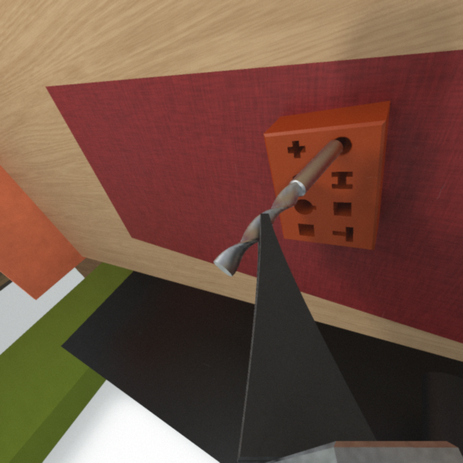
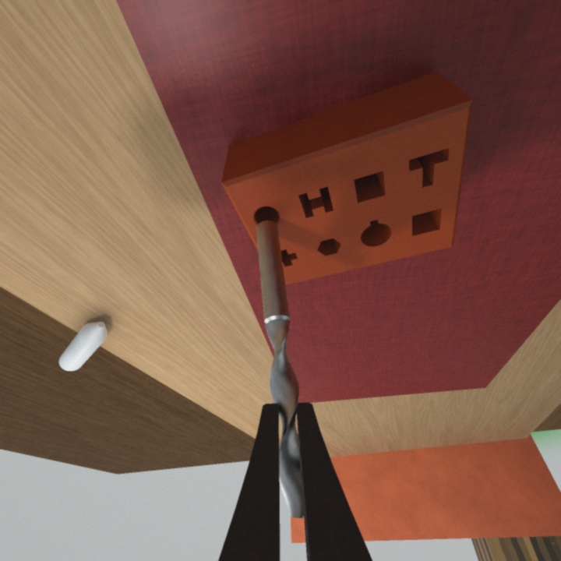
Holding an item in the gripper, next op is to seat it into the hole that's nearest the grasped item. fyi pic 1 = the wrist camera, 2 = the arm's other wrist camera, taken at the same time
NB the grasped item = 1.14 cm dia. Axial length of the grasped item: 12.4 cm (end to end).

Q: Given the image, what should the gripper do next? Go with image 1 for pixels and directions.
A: Swing the item's back end 10 degrees to the right and 6 degrees toward the viewer, pivoting on its leading end. Move the item 0.4 cm to the right. Then slide it straight in.
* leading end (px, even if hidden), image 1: [335, 146]
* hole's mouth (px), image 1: [341, 146]
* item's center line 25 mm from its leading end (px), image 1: [319, 164]
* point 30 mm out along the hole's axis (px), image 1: [332, 166]
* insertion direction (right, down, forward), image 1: [0.47, -0.64, 0.61]
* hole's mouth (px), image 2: [266, 217]
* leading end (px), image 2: [266, 226]
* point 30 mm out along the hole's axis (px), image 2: [266, 256]
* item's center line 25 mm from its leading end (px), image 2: [271, 265]
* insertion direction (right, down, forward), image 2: [-0.02, -0.75, 0.66]
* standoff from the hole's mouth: 0.3 cm
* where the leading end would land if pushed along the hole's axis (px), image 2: [266, 222]
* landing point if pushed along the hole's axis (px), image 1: [336, 145]

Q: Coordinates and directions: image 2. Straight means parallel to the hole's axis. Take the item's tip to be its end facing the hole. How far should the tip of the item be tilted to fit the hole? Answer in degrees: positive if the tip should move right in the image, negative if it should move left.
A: +6°

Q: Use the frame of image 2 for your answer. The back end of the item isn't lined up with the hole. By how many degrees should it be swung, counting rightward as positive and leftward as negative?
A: -6°
